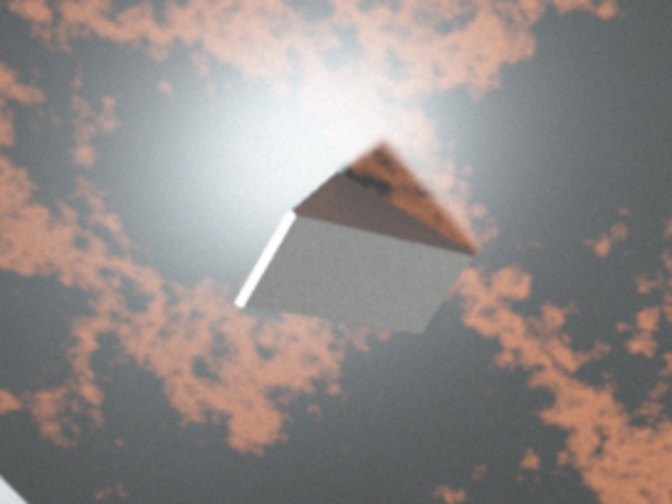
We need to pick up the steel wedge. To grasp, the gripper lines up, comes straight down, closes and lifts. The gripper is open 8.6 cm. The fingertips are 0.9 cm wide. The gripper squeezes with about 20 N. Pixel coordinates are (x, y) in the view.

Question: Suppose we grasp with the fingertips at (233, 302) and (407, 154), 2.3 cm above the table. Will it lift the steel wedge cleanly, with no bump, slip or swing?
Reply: Yes
